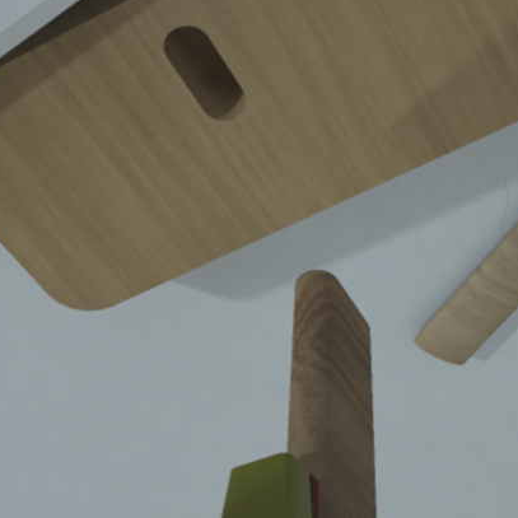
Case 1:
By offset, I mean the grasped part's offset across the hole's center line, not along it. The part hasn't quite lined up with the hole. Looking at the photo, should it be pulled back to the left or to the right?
It should be pulled back to the left.

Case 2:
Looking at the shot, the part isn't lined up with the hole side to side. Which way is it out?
Right

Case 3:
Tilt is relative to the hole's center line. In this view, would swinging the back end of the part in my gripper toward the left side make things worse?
Yes

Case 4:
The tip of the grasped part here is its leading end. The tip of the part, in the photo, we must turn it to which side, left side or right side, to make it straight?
left

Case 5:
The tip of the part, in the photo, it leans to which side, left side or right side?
right

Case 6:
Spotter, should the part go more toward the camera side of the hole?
Yes

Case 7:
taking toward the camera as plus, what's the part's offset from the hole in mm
-28.9 mm
